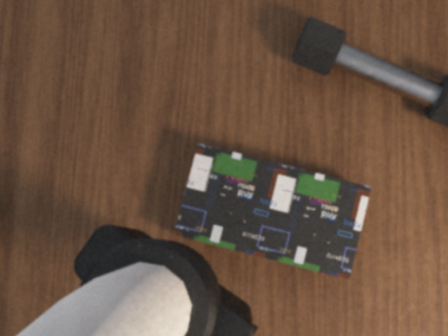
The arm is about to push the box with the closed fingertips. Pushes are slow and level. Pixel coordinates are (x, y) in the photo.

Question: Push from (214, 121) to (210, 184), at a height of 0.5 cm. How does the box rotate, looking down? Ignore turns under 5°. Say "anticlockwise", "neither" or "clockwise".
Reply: anticlockwise

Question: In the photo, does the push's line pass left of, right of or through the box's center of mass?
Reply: Left of it

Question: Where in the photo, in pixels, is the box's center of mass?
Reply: (271, 212)
